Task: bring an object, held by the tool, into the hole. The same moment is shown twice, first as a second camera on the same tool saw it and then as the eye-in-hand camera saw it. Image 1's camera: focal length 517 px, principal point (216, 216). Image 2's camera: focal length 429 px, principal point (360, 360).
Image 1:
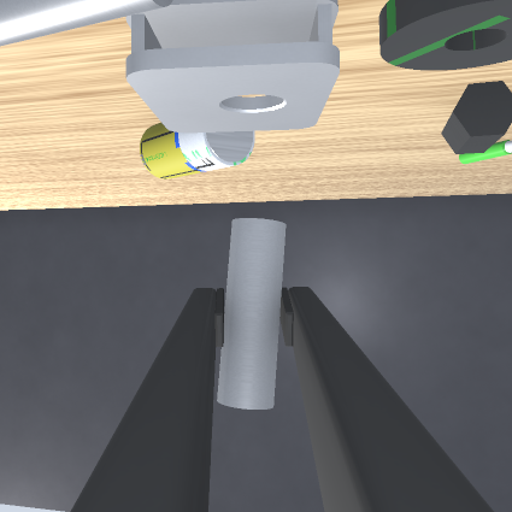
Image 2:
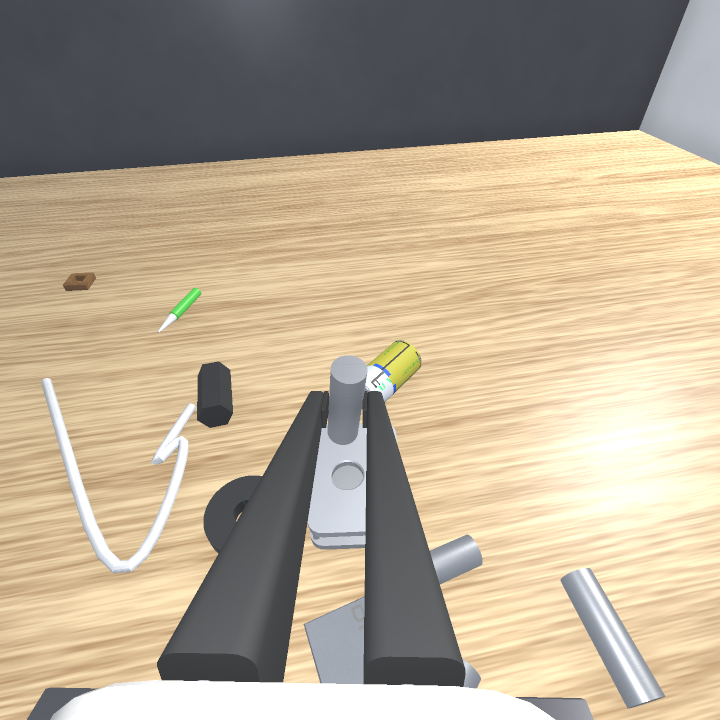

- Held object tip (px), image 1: (259, 222)
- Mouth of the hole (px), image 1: (252, 104)
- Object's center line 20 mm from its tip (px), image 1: (253, 295)
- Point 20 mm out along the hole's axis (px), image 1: (253, 177)
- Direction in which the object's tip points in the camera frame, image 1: [0.09, -0.98, 0.16]
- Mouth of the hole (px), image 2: (347, 474)
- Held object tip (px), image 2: (342, 431)
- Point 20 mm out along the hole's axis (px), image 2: (346, 452)
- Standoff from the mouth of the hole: 32 mm
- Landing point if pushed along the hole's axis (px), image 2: (345, 468)
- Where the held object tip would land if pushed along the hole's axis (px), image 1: (256, 107)
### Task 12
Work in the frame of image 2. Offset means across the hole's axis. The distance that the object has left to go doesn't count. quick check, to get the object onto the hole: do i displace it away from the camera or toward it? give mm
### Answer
toward the camera, 4 mm
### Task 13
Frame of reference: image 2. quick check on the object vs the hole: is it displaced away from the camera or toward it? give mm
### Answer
away from the camera, 4 mm
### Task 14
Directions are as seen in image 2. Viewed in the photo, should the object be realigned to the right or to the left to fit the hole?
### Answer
Right
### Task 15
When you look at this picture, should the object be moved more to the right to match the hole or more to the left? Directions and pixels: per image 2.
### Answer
right
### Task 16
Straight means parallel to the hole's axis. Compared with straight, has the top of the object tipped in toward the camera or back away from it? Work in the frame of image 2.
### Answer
It has tipped 7 degrees in toward the camera.
